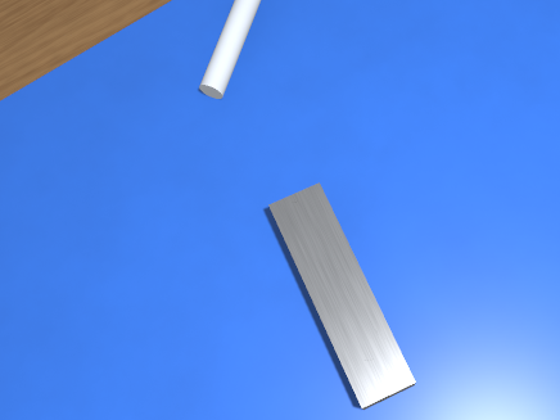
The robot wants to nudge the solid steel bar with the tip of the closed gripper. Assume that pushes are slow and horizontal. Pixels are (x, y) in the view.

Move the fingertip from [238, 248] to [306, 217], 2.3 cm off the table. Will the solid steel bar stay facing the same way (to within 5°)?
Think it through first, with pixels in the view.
In the view, it goes mostly right.
The center of mass is at [341, 295].
The push's line passes above the center of mass.
Pushing right, above the center of mass, turns it clockwise.
Answer: No.
